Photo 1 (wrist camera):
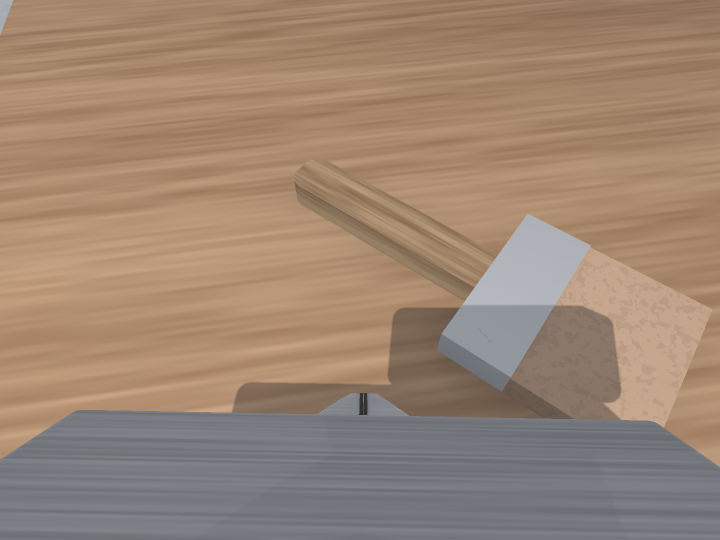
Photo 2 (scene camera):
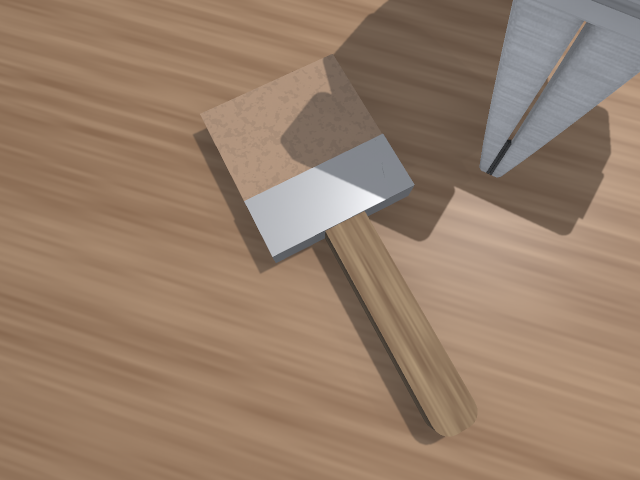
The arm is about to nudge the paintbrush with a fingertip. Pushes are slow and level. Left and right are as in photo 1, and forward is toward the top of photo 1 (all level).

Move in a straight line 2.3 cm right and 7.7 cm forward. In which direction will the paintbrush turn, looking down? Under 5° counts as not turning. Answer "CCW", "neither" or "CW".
CW
